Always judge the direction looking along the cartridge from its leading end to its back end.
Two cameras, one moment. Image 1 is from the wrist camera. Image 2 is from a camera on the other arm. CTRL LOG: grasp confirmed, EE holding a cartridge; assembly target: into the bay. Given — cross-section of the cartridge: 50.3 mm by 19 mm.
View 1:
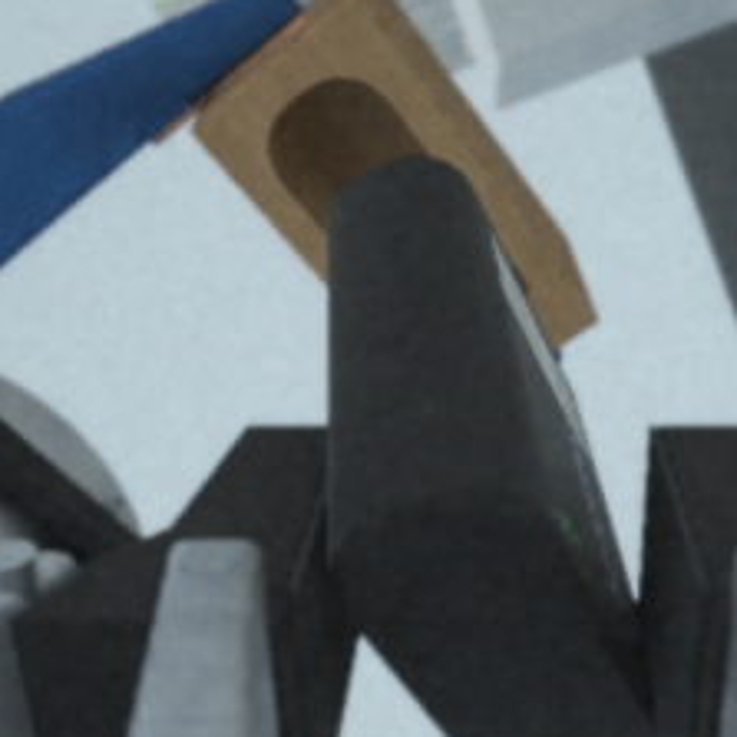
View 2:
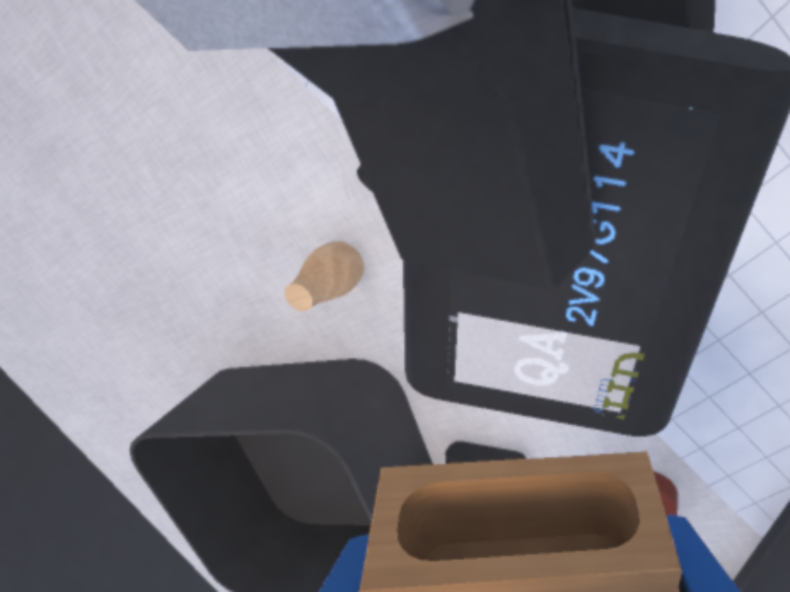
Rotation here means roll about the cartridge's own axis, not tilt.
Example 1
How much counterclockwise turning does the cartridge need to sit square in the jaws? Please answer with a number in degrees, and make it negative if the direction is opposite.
23
